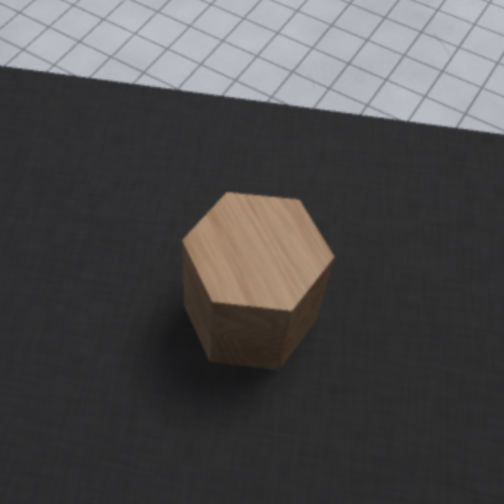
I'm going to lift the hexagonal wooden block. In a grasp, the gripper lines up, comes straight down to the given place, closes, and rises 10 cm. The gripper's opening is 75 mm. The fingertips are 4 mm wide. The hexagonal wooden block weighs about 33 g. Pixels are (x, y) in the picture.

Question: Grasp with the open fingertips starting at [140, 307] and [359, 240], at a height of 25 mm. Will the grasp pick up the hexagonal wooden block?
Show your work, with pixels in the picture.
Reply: Way in: clear.
The fingers overlap it by 16 mm from their tips.
Width at the pads: 39 mm
Once gripped, the pads press on it head-on.
Weight: about 33 g
Center of mass: [253, 283], 1 mm horizontally from the middle of where it's gripped
The pads can hold that.
Answer: Yes
